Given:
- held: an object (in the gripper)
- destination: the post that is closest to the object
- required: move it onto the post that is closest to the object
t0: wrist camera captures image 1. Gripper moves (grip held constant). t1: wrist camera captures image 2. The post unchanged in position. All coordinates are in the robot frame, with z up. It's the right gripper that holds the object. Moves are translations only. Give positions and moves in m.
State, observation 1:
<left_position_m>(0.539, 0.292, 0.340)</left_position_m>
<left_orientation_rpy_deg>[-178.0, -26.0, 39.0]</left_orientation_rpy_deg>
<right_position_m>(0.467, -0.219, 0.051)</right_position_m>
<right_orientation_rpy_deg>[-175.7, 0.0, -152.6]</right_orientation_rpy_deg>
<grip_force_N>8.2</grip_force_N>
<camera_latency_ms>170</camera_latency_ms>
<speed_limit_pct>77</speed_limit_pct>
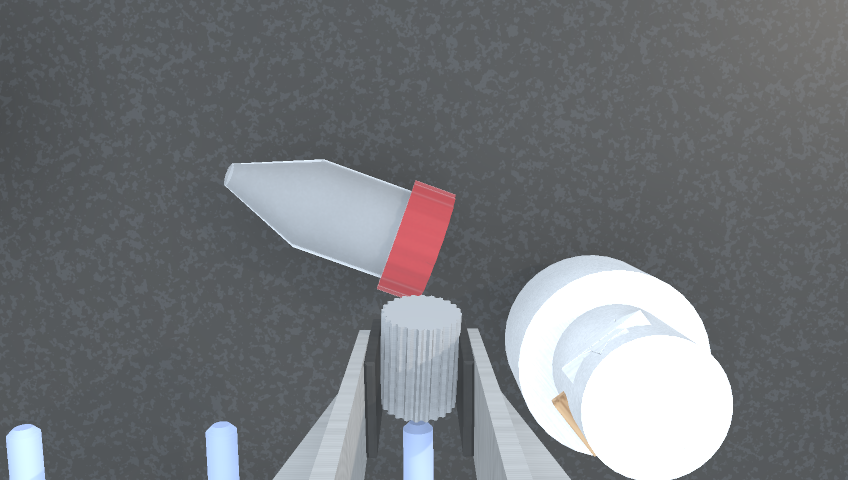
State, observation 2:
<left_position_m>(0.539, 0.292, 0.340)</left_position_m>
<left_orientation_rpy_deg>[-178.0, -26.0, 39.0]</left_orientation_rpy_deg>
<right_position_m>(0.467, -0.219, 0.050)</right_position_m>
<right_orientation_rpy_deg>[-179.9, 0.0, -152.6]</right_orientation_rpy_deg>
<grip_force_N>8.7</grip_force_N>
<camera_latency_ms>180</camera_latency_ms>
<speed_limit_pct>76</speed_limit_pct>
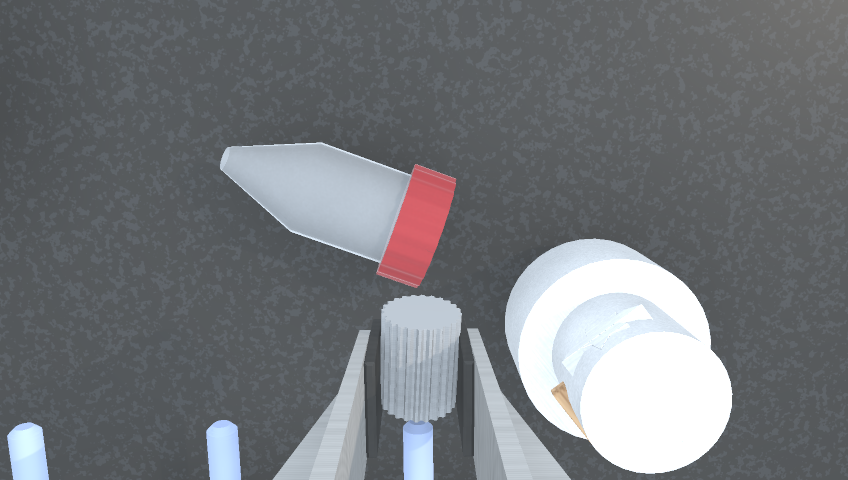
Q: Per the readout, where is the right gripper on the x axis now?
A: 0.467 m
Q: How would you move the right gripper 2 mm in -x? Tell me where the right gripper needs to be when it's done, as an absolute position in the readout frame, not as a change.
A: (0.465, -0.219, 0.050)
